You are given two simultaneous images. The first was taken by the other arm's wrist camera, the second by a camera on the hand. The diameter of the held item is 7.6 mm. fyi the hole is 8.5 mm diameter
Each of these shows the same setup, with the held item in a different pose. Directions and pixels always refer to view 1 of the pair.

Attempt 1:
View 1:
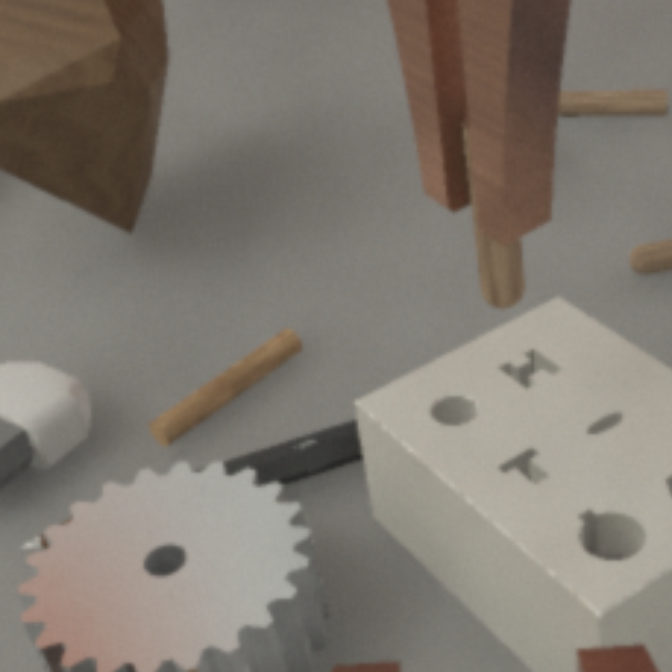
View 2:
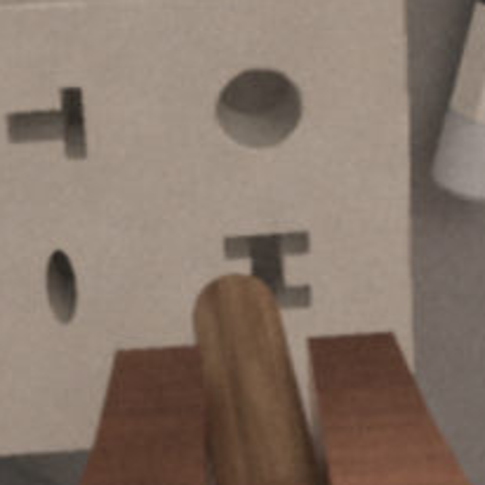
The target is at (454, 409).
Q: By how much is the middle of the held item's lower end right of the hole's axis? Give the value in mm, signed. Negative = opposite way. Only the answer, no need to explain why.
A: +10.4
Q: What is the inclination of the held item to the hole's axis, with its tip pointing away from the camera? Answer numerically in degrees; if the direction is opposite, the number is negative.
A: -1
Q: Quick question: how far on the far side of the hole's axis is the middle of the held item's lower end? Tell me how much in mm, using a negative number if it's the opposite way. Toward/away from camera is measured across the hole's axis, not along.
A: +1.6
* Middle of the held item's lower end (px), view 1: (504, 304)

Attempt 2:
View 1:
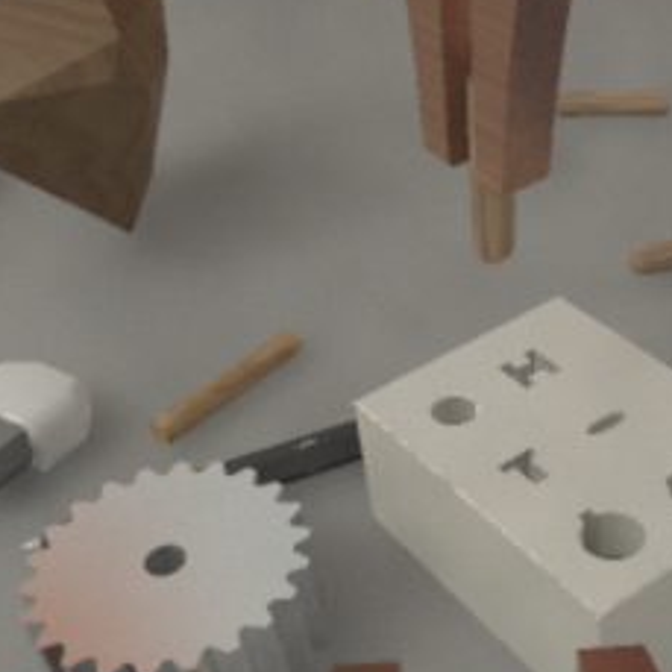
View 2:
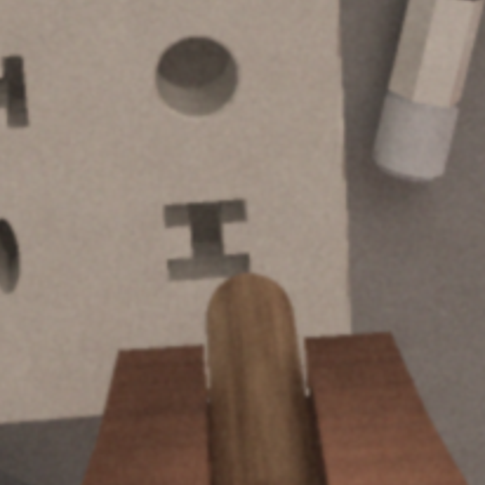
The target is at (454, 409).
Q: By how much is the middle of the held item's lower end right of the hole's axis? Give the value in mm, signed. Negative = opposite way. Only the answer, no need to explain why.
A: +9.3
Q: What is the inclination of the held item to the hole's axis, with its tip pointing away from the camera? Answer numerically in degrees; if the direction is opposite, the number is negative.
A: +2
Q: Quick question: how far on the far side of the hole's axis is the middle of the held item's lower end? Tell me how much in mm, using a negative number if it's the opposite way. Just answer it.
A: +9.0
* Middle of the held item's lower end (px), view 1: (493, 259)

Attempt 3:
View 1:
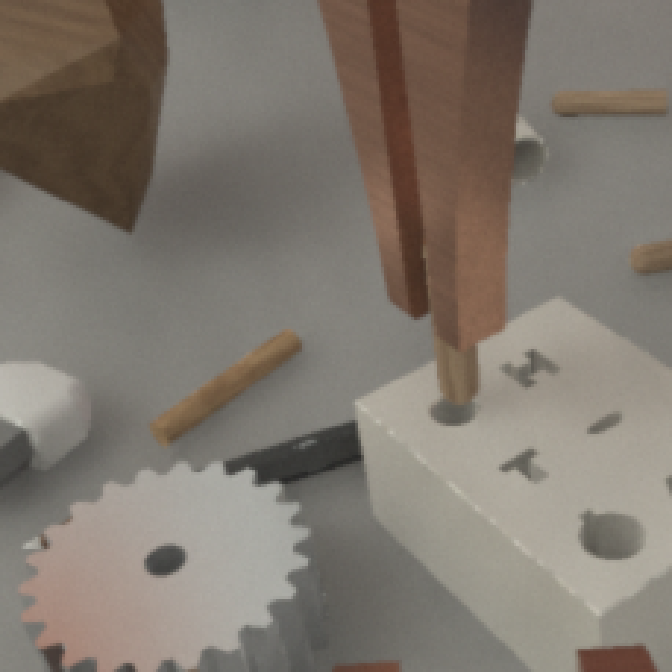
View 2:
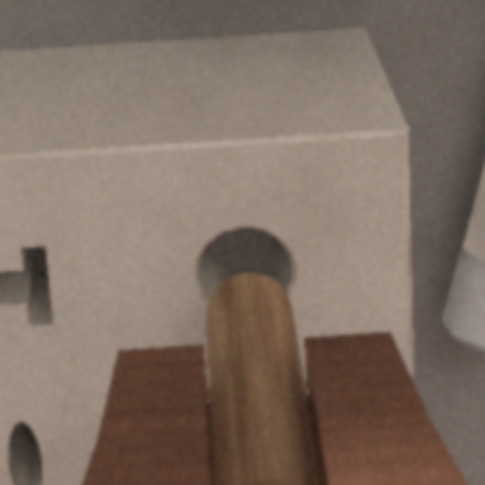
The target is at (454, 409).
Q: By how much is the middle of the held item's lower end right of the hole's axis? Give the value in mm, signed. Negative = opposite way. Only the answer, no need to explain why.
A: +1.4
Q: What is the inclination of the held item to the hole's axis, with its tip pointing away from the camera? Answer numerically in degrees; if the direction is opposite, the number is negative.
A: 0
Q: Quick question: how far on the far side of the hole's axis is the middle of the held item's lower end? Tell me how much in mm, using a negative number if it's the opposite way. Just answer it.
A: +1.1
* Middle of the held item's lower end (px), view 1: (461, 399)

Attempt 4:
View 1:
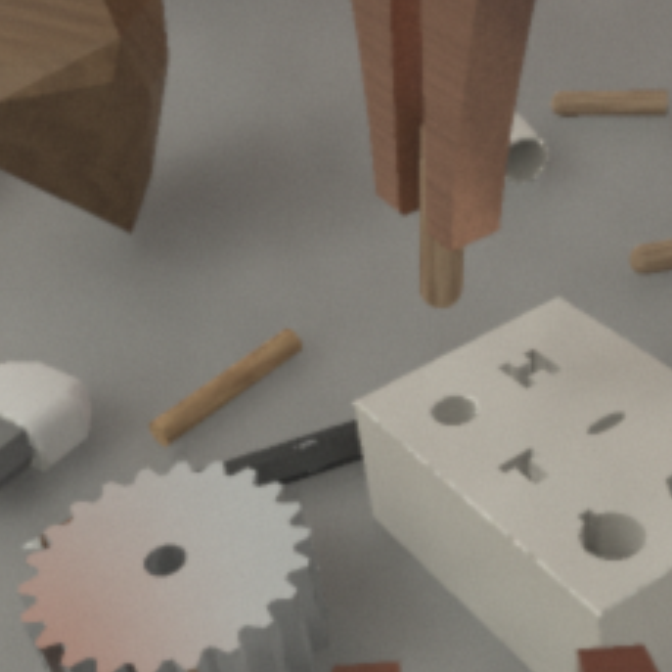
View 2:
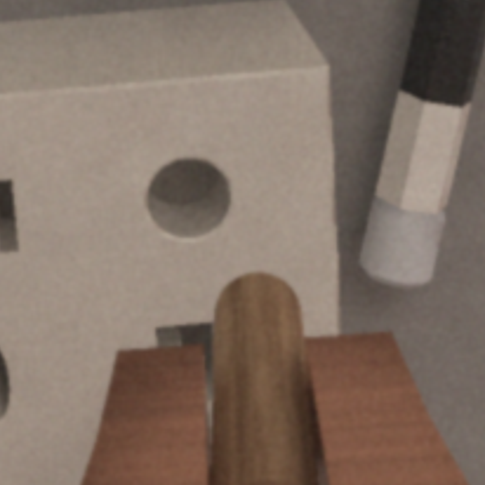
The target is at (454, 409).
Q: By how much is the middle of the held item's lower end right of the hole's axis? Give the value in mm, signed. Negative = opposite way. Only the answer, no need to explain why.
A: -0.5
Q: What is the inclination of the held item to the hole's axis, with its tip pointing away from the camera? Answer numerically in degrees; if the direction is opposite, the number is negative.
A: +4
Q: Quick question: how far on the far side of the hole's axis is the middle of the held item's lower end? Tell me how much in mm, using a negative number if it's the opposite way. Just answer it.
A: +4.5
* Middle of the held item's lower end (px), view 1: (440, 303)

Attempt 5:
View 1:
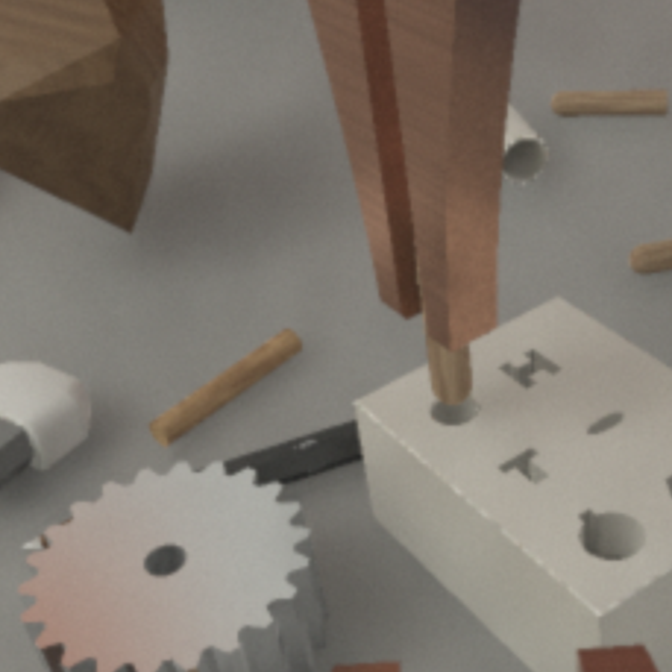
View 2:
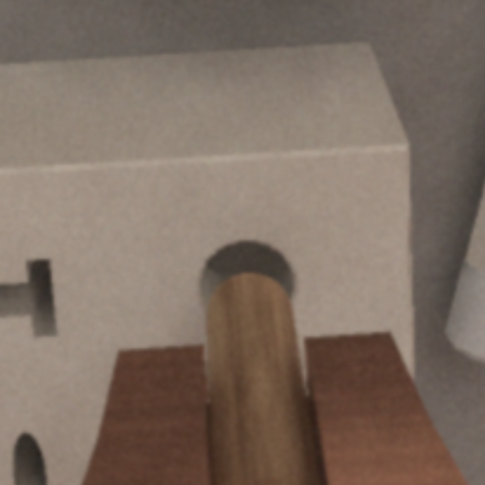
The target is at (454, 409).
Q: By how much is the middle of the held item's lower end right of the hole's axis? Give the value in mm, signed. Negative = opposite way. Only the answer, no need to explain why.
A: 0.0
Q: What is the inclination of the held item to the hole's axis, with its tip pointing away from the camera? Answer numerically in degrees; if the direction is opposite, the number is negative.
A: 0
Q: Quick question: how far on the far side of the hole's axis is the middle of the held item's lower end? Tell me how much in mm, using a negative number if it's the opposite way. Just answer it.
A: 0.0
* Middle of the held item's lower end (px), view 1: (453, 399)

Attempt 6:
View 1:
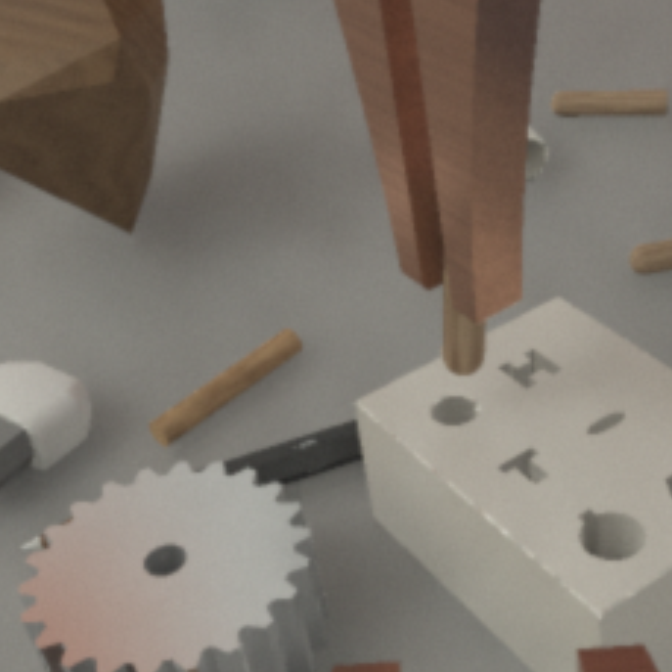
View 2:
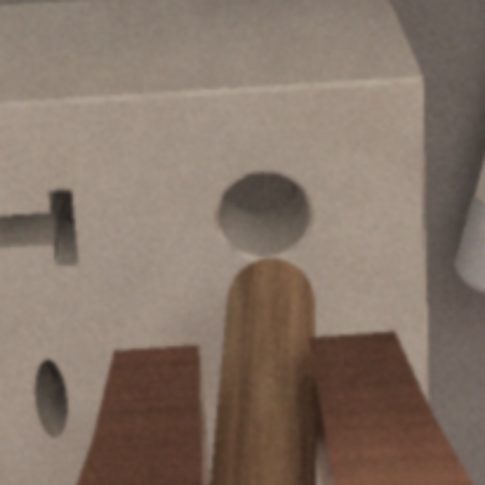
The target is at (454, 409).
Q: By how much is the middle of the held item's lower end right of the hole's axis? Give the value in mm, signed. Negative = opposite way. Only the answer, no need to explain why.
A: +2.2
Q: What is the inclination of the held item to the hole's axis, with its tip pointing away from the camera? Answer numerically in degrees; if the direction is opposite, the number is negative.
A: +2
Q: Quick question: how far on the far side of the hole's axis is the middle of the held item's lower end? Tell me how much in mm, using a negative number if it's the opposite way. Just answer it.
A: +1.6
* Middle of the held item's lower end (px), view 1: (462, 371)
